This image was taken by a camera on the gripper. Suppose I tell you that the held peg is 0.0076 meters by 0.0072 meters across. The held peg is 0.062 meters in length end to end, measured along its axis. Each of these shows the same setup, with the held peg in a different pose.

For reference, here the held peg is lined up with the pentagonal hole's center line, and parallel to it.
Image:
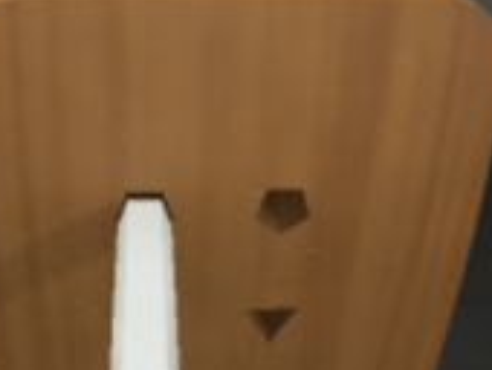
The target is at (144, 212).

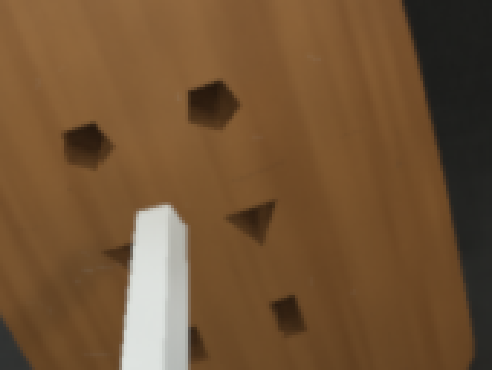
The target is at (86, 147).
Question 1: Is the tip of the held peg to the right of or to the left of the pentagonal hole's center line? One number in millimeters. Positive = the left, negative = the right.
-11.8
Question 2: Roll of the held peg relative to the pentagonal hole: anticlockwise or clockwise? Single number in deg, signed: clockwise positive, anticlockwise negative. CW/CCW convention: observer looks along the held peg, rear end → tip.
3.3
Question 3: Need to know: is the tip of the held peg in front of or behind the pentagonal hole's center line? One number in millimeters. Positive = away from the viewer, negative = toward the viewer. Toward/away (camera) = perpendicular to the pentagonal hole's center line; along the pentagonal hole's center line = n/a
6.0
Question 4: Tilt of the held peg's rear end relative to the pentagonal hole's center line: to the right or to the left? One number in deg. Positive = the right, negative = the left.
-1.6
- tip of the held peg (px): (159, 226)
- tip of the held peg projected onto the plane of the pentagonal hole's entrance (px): (159, 187)

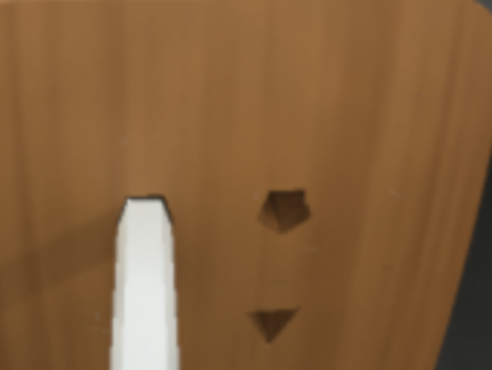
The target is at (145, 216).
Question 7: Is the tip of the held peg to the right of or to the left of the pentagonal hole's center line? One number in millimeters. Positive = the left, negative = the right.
0.1
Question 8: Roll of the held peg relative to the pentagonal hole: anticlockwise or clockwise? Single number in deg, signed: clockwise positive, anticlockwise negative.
0.0
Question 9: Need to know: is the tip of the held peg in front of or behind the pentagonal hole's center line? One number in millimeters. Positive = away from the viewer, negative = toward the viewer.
0.3
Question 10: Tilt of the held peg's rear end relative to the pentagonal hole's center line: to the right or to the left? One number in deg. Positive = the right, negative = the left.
-2.4
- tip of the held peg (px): (144, 220)
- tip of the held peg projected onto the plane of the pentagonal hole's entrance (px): (144, 218)

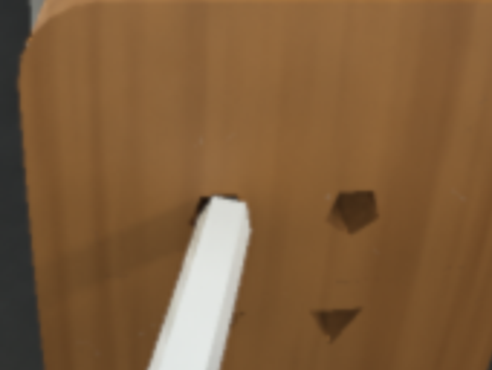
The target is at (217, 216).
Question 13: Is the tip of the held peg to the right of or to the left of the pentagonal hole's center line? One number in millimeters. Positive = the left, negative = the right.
-1.0
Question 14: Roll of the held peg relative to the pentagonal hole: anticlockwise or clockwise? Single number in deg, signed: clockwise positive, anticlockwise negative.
6.6
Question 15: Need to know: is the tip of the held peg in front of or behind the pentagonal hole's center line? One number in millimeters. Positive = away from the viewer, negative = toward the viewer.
-1.0
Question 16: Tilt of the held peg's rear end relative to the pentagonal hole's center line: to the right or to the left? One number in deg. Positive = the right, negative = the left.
-13.8
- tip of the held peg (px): (225, 218)
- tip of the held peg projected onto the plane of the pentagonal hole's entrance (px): (224, 209)

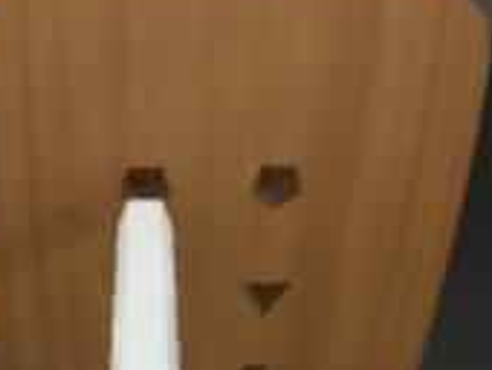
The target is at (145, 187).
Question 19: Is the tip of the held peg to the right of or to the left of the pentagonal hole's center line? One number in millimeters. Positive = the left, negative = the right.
0.0
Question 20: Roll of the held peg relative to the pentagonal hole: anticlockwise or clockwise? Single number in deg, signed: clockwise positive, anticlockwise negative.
0.0
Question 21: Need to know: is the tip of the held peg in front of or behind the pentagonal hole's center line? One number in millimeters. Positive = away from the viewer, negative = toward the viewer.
0.1
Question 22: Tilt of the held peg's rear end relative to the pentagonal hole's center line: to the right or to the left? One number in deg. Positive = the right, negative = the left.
0.0
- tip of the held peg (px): (145, 219)
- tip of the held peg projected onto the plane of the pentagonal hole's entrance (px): (145, 188)

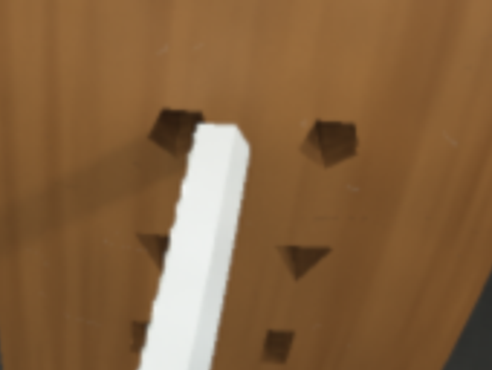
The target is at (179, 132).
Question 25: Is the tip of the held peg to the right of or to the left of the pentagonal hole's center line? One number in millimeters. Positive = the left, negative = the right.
-5.2
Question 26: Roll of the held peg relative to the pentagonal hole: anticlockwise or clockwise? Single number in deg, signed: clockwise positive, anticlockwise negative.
-10.8
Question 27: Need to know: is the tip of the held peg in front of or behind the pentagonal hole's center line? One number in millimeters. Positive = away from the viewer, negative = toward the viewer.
-0.8
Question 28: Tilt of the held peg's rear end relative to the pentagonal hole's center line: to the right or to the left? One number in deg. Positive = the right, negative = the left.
-9.0
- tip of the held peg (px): (219, 140)
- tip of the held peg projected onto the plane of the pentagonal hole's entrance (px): (219, 128)

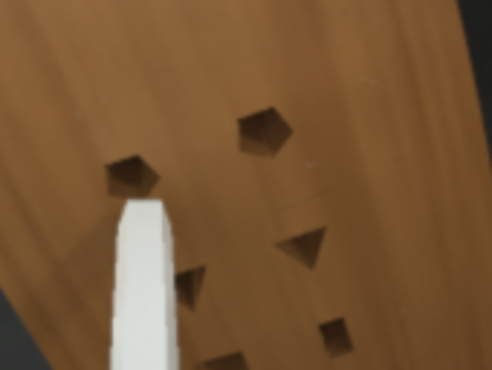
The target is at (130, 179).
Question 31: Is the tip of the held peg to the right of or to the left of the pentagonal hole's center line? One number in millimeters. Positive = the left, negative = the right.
-2.1
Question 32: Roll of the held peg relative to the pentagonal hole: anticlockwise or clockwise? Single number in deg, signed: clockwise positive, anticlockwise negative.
21.4
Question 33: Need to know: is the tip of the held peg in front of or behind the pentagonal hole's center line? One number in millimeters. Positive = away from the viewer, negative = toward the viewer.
4.1
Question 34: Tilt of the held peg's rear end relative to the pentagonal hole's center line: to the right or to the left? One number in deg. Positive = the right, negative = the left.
0.0
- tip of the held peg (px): (144, 220)
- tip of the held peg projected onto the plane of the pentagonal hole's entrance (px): (144, 203)

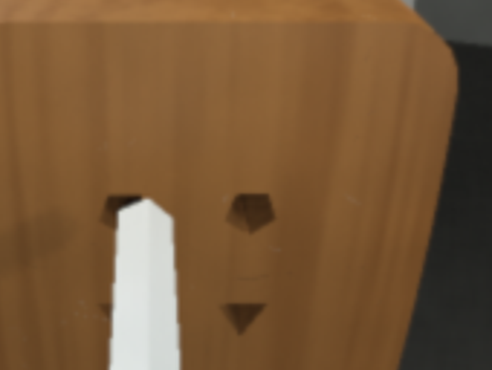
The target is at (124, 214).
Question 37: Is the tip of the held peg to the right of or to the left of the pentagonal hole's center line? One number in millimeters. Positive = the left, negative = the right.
-2.9
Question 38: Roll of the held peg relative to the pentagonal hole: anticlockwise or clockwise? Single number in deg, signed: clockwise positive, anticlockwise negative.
-27.2
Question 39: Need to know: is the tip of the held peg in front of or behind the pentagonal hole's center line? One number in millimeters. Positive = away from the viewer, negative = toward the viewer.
-6.3
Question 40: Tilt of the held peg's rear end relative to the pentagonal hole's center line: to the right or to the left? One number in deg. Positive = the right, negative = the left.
0.0
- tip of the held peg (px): (143, 221)
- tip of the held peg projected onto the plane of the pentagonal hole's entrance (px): (144, 181)
